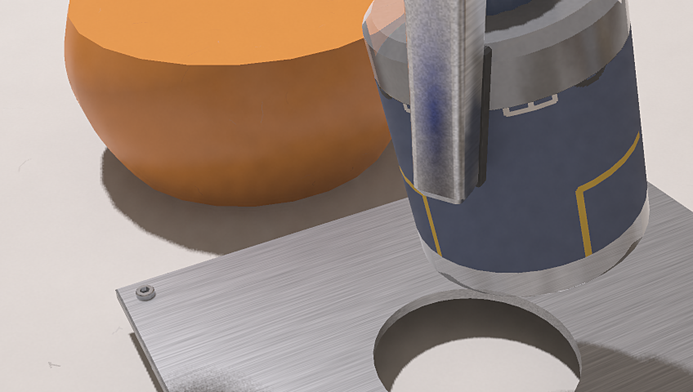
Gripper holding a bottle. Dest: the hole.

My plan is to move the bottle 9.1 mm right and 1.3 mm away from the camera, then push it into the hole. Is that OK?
No. That move goes the wrong way. Tilt the bottle's tail end 12° right and 5° away from the camera, pivoting on its bottom. Move the bottle 9.1 mm left and 1.3 mm away from the camera. Then slide it straight in.

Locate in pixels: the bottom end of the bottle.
x=533, y=226

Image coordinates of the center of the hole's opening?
x=476, y=353

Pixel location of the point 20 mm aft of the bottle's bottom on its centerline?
x=516, y=137

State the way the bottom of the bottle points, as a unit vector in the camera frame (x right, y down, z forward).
[0.25, 0.79, 0.56]

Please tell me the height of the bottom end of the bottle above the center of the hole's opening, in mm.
33.8 mm

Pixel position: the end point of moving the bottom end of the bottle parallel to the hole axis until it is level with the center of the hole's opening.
x=520, y=362

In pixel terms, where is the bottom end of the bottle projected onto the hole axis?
x=483, y=218
